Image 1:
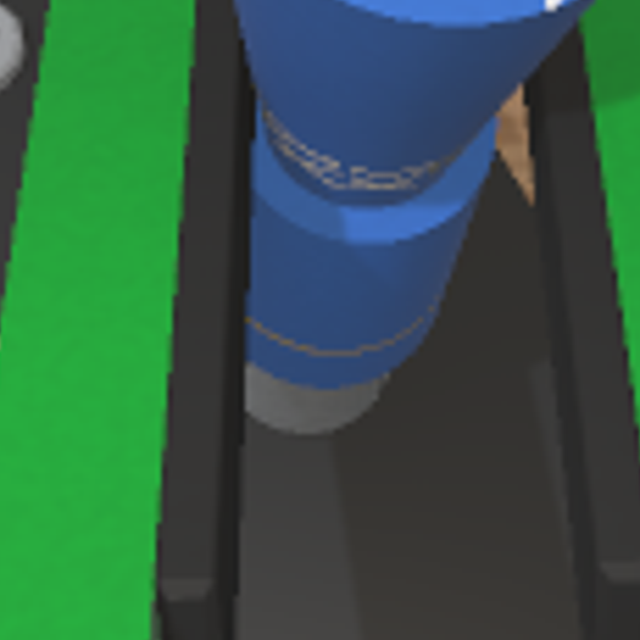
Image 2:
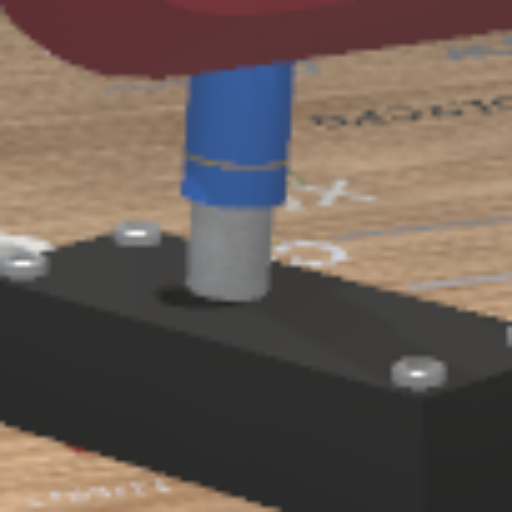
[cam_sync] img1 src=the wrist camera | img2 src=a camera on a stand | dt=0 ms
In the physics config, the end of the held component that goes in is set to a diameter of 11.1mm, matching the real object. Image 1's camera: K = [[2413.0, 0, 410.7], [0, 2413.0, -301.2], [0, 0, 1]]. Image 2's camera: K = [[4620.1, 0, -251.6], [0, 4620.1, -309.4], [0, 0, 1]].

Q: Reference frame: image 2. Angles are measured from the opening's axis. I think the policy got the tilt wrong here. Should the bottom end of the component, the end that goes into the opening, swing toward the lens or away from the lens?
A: away

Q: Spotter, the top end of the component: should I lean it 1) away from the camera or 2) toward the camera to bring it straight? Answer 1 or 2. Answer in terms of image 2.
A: 2

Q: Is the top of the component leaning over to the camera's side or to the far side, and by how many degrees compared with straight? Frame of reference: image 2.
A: To the far side, 2 degrees.

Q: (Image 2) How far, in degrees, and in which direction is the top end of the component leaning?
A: 4° to the right

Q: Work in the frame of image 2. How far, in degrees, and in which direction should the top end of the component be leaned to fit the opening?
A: 4° to the left

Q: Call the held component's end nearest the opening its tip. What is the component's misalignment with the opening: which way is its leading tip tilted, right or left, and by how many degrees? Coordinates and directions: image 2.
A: Left, 4 degrees

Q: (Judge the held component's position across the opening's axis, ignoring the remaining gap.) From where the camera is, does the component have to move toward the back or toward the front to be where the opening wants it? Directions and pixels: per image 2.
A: back

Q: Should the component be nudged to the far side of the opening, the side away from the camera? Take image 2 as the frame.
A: Yes

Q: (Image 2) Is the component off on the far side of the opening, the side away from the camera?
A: No

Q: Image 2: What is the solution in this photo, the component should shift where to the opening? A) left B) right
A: A

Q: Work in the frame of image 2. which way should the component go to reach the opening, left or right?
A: left

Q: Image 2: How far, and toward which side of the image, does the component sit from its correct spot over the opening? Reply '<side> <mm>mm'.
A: right 3.5mm
